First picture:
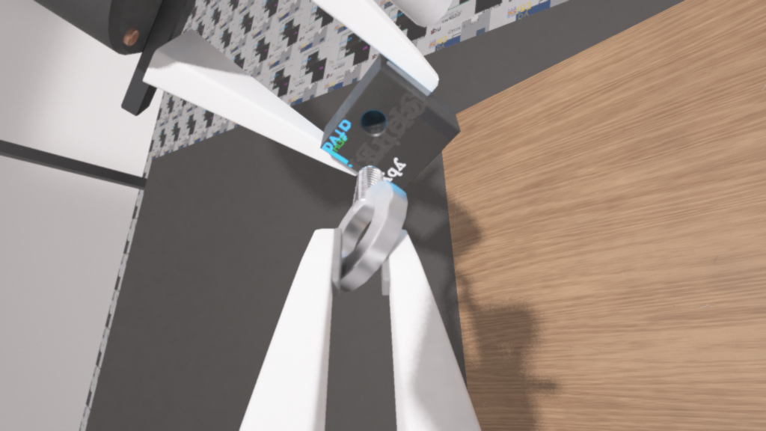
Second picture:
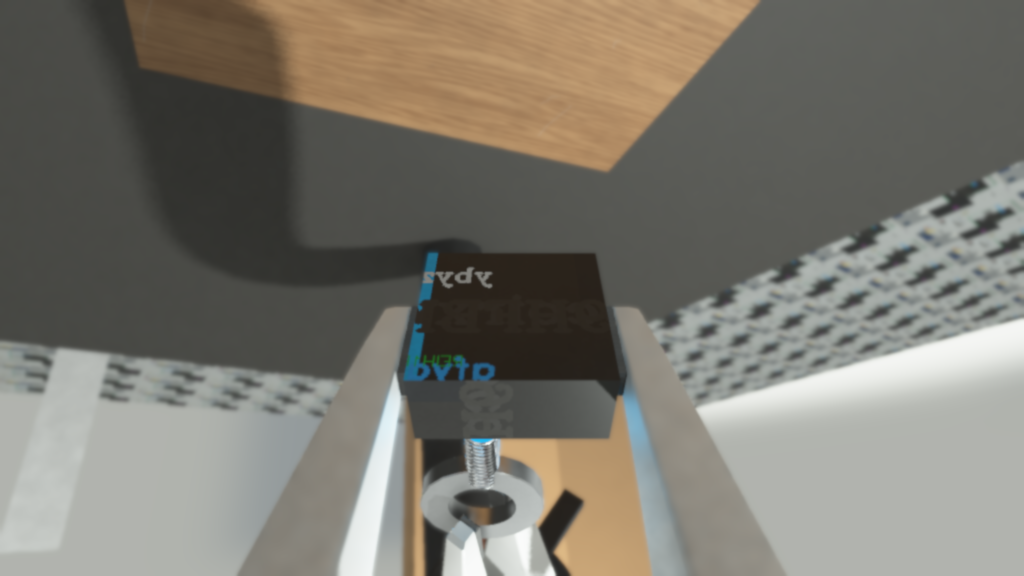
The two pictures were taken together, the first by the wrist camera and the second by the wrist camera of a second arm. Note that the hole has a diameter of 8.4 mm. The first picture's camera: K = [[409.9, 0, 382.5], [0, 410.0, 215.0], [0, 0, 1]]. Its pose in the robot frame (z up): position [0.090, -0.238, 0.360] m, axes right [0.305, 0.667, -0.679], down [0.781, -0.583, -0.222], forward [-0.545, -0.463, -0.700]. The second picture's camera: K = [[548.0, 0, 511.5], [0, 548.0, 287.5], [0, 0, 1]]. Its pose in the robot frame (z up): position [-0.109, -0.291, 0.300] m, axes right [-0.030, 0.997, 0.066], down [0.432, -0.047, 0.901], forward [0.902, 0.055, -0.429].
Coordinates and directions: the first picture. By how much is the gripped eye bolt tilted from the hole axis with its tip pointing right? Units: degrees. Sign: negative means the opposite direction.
3

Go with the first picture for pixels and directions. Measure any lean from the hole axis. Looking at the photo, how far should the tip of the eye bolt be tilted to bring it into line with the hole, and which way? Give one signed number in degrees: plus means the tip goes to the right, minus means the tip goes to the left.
-3°

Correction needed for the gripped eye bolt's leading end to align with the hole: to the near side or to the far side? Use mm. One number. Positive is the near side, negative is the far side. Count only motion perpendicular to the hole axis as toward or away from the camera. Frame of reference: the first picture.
10

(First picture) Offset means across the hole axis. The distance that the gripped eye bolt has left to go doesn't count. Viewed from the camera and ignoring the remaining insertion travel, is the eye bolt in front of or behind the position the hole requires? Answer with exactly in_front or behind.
behind
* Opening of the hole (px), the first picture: (373, 123)
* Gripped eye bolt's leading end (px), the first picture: (370, 176)
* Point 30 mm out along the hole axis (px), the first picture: (371, 172)
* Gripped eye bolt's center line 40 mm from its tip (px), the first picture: (358, 269)
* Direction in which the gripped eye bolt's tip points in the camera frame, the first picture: [0.05, -0.62, 0.78]
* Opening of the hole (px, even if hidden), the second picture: (521, 399)
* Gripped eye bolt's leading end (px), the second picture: (482, 428)
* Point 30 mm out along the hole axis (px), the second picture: (519, 484)
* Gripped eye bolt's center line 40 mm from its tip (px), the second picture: (482, 525)
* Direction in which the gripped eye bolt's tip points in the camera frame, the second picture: [0.03, -0.79, -0.61]
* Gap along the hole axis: 17 mm
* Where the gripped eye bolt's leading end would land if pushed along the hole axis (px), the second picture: (479, 377)
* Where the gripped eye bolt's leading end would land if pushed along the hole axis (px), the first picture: (371, 149)
